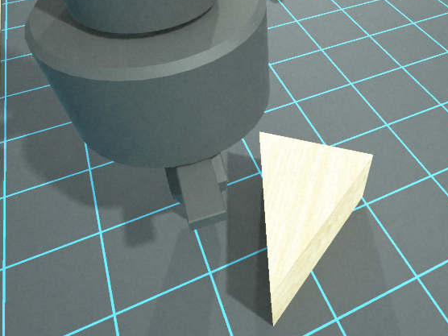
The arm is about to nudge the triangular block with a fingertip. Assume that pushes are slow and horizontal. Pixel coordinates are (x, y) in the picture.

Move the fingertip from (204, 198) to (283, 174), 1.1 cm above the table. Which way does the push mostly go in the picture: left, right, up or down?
right

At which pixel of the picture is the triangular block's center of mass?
(301, 206)

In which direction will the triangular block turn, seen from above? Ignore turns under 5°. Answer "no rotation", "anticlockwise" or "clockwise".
clockwise
